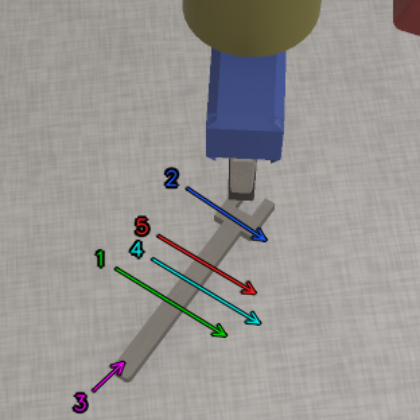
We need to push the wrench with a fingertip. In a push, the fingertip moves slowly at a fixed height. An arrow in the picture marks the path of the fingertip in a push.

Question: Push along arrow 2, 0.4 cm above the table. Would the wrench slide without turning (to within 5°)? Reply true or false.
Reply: false
